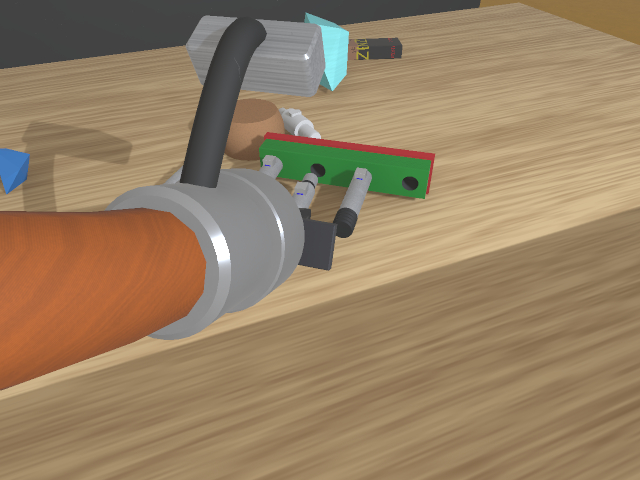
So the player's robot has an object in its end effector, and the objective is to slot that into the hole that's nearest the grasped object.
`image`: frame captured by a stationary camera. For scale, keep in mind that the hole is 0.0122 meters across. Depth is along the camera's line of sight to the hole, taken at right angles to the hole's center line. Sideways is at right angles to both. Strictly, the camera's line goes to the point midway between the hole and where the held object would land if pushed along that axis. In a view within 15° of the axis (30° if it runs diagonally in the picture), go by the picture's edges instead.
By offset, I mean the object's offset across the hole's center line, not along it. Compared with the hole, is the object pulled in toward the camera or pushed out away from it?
Pulled in
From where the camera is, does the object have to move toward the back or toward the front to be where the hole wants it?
back
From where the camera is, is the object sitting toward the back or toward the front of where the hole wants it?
front
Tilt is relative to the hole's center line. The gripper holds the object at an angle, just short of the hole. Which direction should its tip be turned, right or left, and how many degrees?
Right, 2 degrees
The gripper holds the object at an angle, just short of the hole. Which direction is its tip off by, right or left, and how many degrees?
Left, 2 degrees
